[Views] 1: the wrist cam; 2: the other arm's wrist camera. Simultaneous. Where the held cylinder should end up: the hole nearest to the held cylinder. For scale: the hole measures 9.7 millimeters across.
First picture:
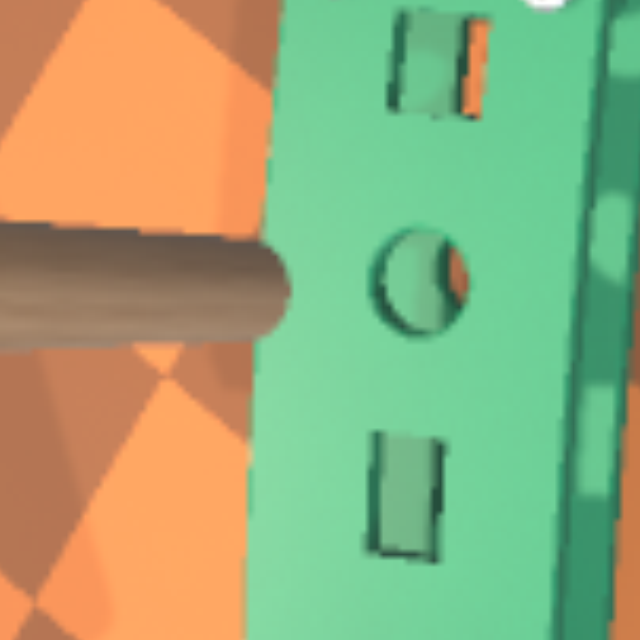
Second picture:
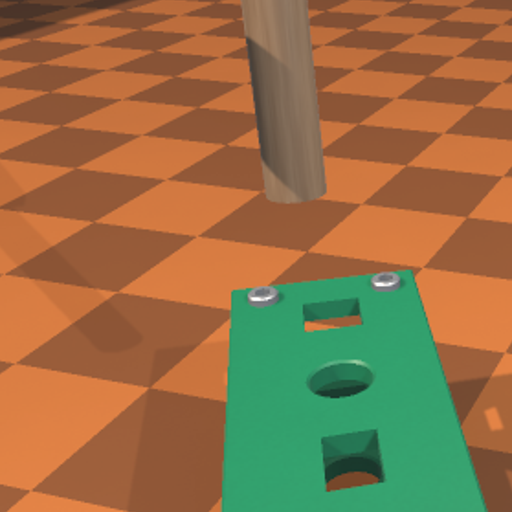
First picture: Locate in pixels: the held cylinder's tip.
(244, 289)

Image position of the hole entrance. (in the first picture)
(418, 282)

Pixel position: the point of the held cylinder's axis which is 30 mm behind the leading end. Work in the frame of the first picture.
(58, 286)

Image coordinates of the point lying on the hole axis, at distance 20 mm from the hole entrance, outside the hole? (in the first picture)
(335, 297)

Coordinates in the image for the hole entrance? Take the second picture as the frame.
(341, 378)

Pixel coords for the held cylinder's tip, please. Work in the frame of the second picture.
(296, 193)

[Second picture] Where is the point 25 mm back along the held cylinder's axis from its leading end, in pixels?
(275, 12)

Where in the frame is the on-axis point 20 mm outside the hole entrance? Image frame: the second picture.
(330, 261)

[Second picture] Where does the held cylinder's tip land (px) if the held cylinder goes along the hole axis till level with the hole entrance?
(316, 377)

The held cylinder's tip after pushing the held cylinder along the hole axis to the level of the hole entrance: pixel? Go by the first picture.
(383, 267)

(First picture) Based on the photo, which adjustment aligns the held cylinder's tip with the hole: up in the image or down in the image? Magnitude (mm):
Down, 1.8 mm

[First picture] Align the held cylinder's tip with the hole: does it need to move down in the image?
Yes

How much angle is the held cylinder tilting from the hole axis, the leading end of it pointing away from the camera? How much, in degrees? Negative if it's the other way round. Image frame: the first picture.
0.6

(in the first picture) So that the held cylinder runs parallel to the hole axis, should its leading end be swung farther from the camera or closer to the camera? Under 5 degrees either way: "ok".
ok

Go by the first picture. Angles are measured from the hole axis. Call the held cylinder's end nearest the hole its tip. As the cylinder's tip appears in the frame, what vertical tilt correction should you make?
Tip tilted up

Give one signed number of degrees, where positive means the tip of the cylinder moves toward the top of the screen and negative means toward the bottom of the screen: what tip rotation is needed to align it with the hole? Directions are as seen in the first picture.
4.3

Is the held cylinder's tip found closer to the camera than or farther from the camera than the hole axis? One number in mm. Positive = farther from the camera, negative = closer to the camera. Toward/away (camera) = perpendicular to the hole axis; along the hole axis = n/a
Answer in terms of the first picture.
3.3

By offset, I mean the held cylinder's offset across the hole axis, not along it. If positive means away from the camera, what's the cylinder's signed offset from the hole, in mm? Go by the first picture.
+3.3 mm

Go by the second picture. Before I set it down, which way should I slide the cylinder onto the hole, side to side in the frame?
Right

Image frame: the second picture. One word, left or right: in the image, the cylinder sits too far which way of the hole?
left

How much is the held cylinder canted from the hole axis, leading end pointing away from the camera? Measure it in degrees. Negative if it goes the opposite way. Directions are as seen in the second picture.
-4.3

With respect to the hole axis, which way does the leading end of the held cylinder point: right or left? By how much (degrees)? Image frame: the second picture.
Right, 0.5 degrees

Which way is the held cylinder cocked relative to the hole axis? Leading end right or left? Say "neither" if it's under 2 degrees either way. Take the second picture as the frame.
neither
